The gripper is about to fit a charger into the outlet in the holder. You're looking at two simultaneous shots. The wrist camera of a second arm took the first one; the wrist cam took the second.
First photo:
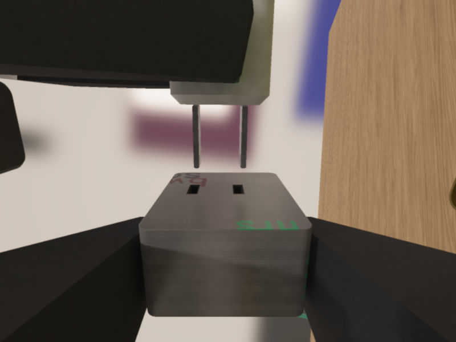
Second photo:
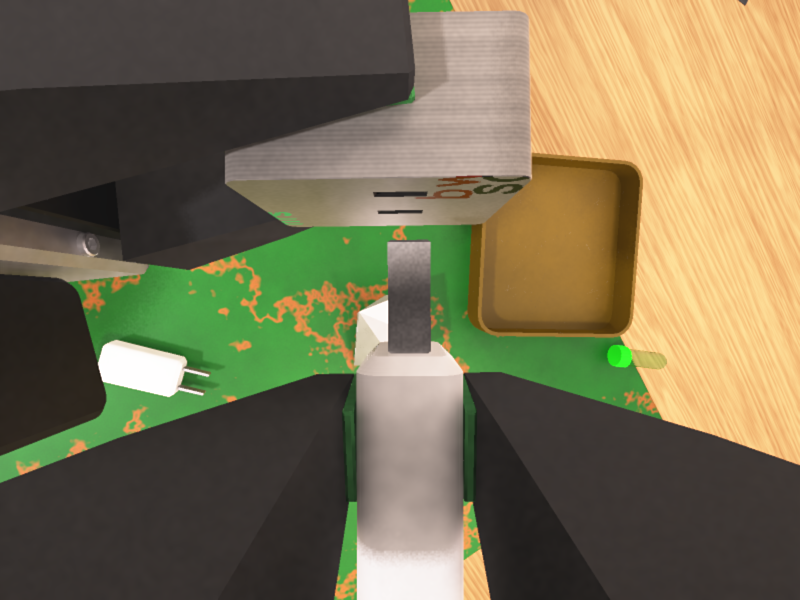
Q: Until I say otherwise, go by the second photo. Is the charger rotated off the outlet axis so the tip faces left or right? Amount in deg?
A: right, 1 deg
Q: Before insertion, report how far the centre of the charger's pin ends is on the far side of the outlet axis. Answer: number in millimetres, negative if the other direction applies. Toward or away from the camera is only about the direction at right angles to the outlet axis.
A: +1
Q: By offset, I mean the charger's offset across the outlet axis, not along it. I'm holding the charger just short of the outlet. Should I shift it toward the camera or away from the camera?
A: I should shift it toward the camera.
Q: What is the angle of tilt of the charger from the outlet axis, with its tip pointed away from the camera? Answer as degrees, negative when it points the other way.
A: 0
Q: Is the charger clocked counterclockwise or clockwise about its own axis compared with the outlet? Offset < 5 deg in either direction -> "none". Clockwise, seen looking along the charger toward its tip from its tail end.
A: none
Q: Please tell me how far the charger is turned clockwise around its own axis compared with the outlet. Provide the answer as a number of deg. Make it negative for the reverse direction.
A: -1
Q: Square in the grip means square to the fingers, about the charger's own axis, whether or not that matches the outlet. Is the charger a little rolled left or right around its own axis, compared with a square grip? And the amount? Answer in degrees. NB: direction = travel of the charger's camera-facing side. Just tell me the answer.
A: 0 deg
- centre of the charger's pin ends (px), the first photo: (220, 165)
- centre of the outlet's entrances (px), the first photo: (215, 189)
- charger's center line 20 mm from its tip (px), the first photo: (220, 92)
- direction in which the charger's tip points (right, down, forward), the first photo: [-0.01, 0.96, 0.27]
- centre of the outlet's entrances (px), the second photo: (400, 203)
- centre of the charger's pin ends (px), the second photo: (408, 245)
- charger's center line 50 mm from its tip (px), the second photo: (409, 551)
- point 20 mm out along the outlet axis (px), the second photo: (401, 328)
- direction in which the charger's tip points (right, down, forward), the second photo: [0.00, -1.00, 0.00]
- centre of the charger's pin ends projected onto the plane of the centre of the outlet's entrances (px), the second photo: (408, 205)
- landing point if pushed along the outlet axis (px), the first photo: (220, 187)
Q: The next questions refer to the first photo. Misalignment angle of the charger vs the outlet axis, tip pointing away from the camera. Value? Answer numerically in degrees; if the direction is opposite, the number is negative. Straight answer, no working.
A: +1
